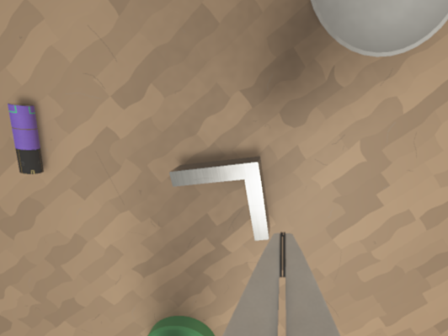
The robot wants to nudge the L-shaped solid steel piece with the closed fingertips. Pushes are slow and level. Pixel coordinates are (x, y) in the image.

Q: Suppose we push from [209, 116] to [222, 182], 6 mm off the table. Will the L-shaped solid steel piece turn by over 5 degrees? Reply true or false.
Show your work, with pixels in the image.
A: In the image, it goes mostly down.
The center of mass is at [236, 186].
The push's line passes left of the center of mass.
Pushing down, left of the center of mass, turns it counterclockwise.
Answer: true
